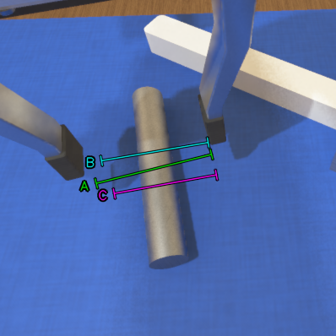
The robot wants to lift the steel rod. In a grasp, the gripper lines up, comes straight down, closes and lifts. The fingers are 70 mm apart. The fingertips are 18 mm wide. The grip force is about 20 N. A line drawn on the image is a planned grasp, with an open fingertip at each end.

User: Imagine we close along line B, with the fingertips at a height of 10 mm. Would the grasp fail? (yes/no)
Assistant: no
